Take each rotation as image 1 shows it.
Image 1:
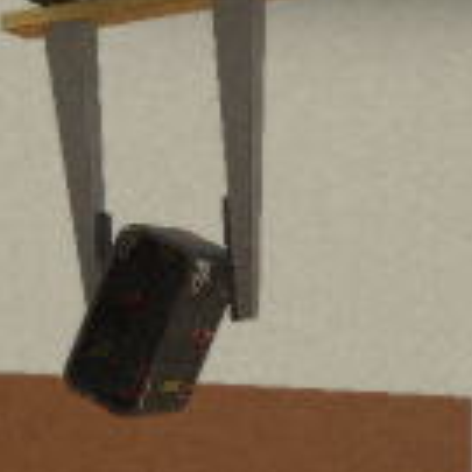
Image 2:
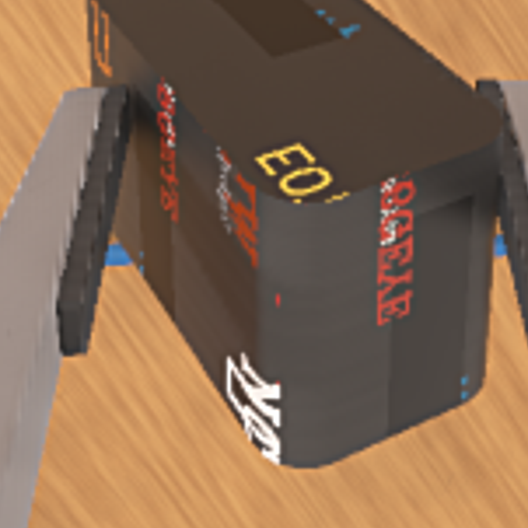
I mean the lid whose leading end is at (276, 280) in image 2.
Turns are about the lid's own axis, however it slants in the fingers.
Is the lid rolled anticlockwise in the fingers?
no
